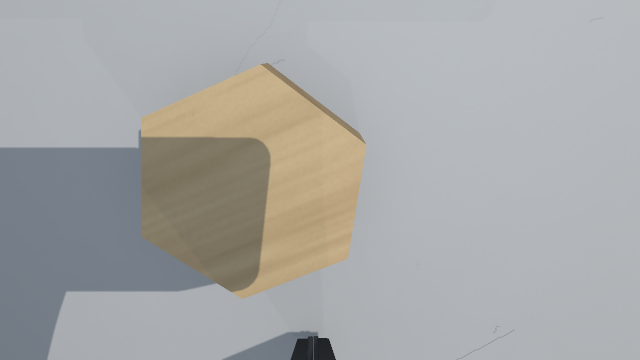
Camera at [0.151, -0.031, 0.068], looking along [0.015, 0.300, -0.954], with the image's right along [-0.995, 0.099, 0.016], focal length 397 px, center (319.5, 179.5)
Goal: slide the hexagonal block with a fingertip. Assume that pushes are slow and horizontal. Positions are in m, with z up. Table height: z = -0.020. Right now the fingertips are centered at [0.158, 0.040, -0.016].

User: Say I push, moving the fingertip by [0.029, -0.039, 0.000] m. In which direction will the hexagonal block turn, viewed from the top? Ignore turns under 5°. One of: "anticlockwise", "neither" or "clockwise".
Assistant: clockwise
